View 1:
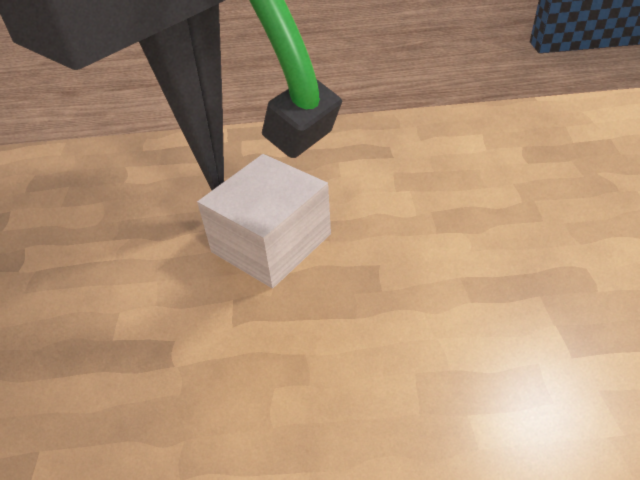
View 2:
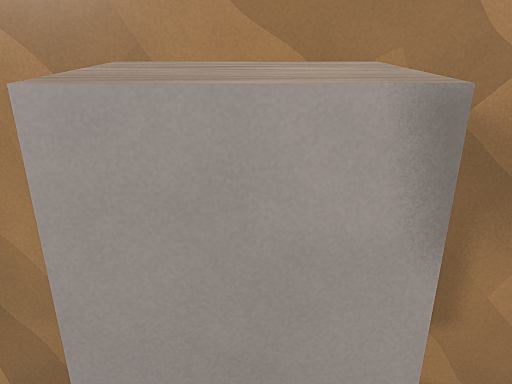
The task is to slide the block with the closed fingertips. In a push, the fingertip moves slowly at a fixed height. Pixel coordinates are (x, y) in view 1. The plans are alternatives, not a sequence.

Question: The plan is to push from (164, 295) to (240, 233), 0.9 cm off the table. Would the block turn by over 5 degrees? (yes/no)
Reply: yes

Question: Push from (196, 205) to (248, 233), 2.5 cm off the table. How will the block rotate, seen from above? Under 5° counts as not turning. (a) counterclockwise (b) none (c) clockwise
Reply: a

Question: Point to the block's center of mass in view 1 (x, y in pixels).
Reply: (267, 218)

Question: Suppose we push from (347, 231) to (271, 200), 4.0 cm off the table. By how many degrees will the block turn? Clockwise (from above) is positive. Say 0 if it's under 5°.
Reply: 0

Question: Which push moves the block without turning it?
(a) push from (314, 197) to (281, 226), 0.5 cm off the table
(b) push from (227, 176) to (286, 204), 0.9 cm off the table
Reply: (a)

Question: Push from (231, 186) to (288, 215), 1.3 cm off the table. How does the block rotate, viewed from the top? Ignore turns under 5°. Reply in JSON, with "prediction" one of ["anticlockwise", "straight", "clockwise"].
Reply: {"prediction": "clockwise"}
